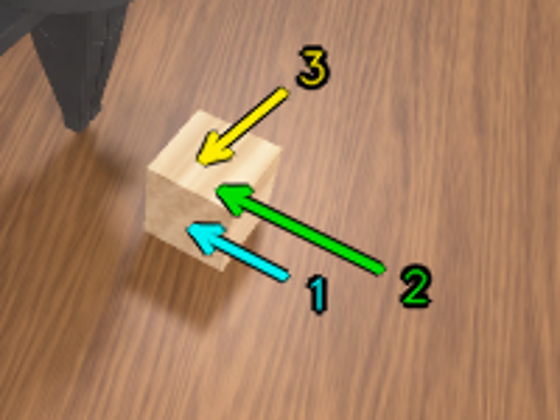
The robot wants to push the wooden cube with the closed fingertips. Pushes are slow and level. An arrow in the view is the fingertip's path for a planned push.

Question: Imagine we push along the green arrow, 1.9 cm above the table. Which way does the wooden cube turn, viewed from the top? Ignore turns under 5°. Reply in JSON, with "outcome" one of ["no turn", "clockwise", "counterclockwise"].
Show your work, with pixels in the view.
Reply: The push goes from (379, 269) to (222, 191).
In the view, it goes mostly left.
The center of mass is at (210, 191). Projected to the push's height, it's at (211, 185).
The push's line passes through the center of mass.
Pushing left, through the center of mass, slides it with almost no turn.
Answer: {"outcome": "no turn"}
